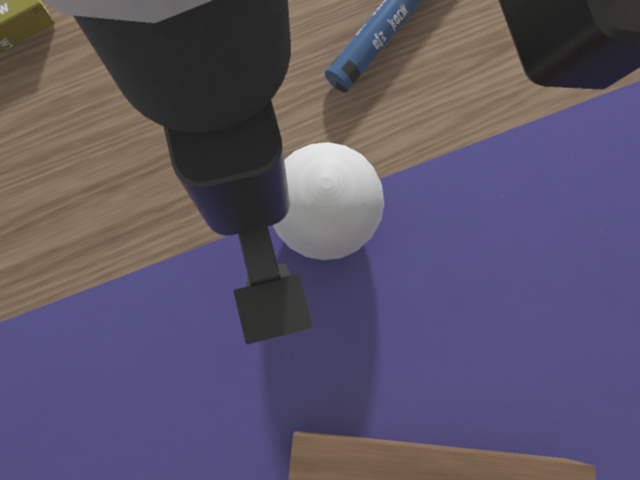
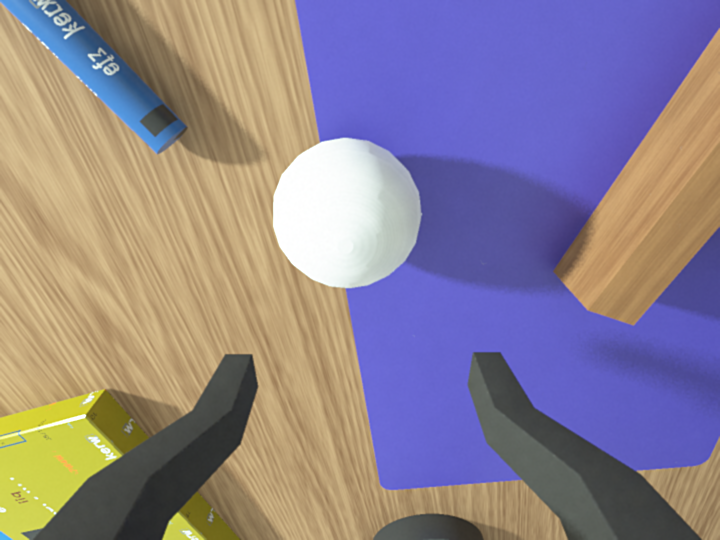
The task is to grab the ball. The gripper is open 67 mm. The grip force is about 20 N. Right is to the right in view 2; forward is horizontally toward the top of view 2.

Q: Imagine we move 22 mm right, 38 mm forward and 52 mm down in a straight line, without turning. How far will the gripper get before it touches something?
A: About 37 mm
